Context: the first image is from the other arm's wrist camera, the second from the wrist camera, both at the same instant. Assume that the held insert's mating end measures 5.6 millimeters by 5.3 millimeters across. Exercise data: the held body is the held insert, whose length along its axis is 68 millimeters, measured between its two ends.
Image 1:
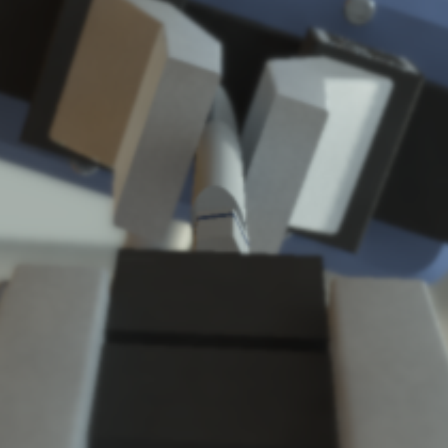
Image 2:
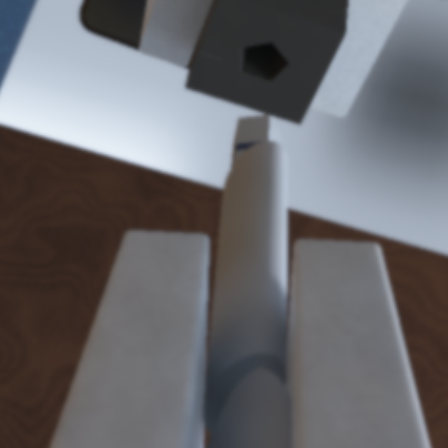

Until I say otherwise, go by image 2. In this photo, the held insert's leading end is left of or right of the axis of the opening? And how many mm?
0.6 mm right
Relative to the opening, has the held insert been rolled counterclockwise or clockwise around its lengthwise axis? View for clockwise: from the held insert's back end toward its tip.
Clockwise
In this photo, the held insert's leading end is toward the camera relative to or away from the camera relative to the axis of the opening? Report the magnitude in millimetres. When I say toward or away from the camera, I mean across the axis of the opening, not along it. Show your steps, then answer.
Tip at (256, 134), opening at (262, 61)
Gap along the axis ≈ 16.7 mm
Pushed straight in, it lands at (270, 41)
Its miss has a component of 21.6 px toward the camera
Scale that way ≈ 6.49 px/mm
Offset = 21.6 / 6.49 = 3.3 mm
=> 3.3 mm toward
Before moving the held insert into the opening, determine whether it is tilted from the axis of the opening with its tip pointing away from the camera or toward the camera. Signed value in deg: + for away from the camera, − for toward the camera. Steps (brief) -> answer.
Tip at (256, 134)
30 mm back along its center line: (249, 290)
If it were straight, that would be at (223, 350)
The difference has a component of 54.5 px toward the camera
At about 6.93 px/mm, that's 54.5 / 6.93 = 7.9 mm
Its back end leans asin(7.9 / 30) = 15° that way, so its tip points away from the camera
=> 15
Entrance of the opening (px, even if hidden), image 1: (216, 337)
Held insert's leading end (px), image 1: (218, 261)
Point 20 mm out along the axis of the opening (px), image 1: (221, 210)
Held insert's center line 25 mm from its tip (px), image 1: (218, 195)
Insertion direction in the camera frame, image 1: [-0.05, 0.47, -0.88]
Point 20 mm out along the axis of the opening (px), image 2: (244, 175)
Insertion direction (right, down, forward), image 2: [0.14, -0.69, 0.71]
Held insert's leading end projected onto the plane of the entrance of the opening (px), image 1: (213, 372)
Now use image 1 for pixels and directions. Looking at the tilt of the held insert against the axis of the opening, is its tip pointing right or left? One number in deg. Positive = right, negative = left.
0
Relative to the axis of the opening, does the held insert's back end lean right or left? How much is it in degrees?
0°
